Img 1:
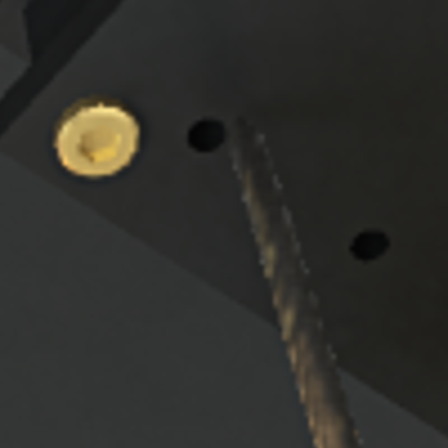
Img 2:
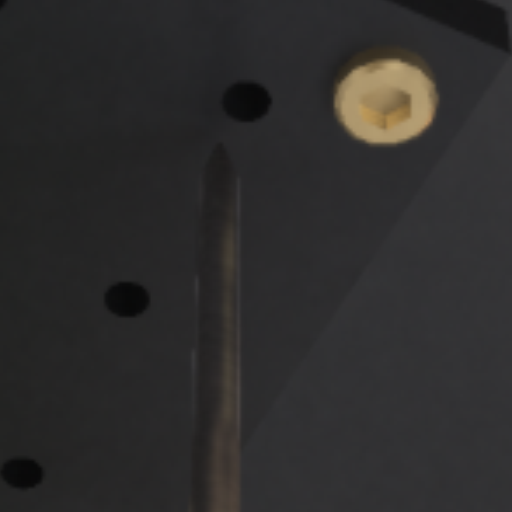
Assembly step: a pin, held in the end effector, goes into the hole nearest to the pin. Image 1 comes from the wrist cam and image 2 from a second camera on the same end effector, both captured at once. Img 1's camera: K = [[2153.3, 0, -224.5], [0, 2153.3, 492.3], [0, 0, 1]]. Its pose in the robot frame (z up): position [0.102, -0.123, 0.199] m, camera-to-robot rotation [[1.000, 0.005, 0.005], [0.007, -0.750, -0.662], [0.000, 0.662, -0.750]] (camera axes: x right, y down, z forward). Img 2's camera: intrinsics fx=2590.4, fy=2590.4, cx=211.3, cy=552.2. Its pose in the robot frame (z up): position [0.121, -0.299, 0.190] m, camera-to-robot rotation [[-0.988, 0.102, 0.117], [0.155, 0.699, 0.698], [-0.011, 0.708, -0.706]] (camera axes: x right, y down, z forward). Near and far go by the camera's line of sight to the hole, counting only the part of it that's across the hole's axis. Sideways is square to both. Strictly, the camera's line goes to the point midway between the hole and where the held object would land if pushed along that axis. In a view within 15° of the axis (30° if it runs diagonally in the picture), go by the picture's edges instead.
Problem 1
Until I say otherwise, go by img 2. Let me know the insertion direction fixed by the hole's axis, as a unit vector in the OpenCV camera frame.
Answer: [0.01, -0.71, 0.71]

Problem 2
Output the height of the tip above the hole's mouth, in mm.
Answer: 1 mm

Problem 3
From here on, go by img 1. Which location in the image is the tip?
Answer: (239, 118)

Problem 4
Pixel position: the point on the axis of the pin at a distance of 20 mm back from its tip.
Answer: (287, 277)

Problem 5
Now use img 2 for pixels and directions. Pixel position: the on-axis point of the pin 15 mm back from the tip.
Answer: (217, 303)

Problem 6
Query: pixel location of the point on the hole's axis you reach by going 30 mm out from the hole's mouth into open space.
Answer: (245, 440)

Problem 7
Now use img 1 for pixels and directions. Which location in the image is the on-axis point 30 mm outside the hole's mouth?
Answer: (277, 387)

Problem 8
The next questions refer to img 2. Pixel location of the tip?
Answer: (219, 144)

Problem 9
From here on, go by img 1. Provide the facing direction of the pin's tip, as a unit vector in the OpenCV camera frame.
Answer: [0.00, -0.66, 0.75]

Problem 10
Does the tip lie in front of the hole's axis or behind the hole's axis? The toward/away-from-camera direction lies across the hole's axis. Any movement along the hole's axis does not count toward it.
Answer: In front

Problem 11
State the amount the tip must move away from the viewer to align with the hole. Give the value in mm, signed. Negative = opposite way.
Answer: +1

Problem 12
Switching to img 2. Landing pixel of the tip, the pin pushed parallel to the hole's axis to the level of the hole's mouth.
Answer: (220, 134)

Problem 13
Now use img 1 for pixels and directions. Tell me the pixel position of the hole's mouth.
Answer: (206, 135)

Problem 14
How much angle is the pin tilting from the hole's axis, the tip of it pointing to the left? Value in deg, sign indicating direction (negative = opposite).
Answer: 0.0

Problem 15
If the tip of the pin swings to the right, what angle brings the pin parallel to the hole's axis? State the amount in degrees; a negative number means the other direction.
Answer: 0.0

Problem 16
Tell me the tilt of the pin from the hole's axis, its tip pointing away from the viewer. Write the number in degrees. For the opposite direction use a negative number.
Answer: 0.0

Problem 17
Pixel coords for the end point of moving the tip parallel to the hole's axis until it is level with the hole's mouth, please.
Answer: (237, 110)

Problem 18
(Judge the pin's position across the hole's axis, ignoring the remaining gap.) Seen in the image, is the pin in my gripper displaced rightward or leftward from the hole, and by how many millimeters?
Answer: Rightward, 3 mm

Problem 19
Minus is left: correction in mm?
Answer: -3 mm

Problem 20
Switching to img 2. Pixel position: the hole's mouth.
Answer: (246, 101)

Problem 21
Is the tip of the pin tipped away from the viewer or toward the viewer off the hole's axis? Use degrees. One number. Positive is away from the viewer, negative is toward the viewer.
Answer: 0.0
